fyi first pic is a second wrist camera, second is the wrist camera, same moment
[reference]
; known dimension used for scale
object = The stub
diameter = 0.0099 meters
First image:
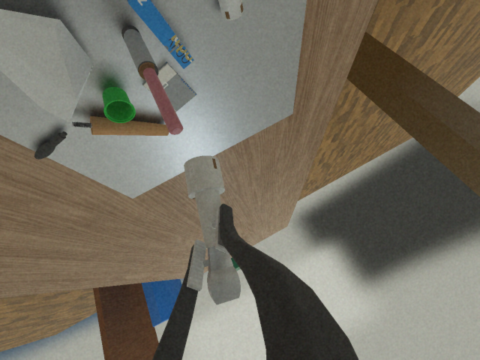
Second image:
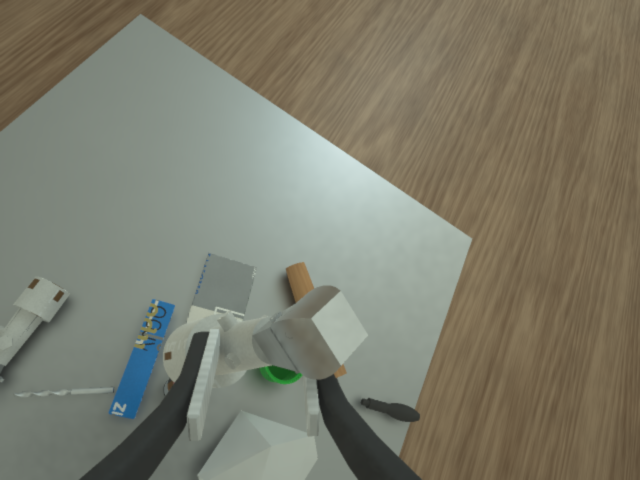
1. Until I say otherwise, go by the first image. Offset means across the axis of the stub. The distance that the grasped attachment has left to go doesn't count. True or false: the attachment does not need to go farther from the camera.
True
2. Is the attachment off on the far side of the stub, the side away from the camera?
Yes
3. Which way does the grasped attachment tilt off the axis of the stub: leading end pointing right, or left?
Right
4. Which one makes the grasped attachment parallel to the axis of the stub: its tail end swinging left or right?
Right
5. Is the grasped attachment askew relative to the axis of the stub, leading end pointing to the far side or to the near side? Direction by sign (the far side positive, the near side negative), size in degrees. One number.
-8.2
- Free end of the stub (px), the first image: [177, 131]
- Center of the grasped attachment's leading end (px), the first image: [201, 163]
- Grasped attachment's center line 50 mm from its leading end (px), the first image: [216, 245]
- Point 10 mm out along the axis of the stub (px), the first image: [182, 142]
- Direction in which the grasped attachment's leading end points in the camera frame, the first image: [-0.22, -0.93, 0.30]
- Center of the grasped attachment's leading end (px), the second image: [195, 354]
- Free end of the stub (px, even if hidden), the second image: [195, 374]
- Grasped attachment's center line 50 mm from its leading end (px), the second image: [272, 340]
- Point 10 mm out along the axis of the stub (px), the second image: [198, 372]
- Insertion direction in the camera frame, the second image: [-0.35, 0.35, 0.87]
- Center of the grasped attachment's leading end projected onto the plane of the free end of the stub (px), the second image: [187, 363]
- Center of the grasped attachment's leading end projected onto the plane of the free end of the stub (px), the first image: [184, 129]
